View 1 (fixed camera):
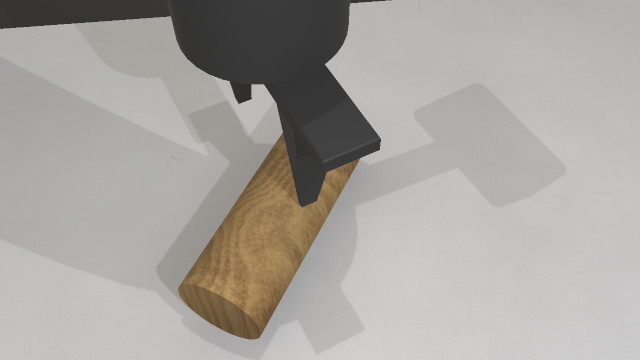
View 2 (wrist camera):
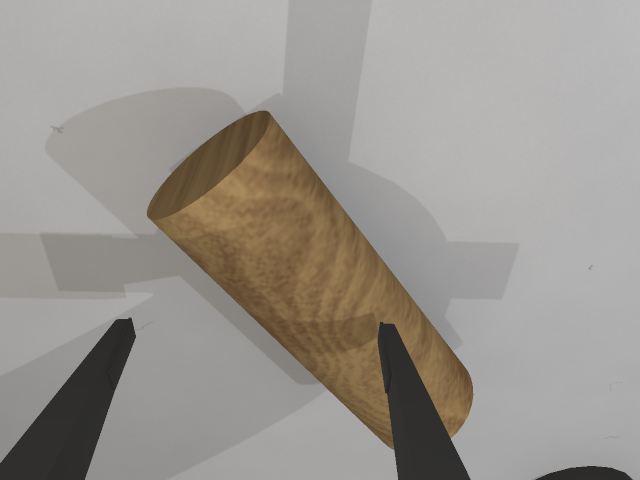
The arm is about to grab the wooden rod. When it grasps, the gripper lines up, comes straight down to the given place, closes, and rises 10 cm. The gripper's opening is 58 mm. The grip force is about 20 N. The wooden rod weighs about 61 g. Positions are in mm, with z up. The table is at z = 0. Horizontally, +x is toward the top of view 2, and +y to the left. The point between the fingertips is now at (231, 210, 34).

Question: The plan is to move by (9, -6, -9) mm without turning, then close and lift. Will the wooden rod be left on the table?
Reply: Yes.

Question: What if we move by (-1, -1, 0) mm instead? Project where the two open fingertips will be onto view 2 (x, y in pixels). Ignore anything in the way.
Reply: (138, 331) and (381, 335)

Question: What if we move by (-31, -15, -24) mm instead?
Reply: (226, 343) and (411, 346)

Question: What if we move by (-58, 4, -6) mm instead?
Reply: (166, 448) and (352, 450)

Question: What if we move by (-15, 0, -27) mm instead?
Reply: (171, 299) and (364, 302)

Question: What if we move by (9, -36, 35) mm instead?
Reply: (277, 432) and (610, 435)

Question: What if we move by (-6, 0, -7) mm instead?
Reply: (146, 326) and (374, 330)
